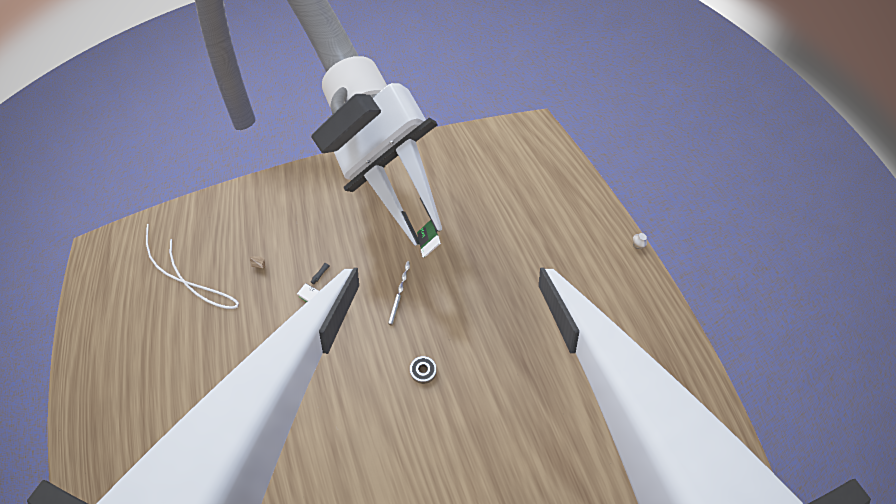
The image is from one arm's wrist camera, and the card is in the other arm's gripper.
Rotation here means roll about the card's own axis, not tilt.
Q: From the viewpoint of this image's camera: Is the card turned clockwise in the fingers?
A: no
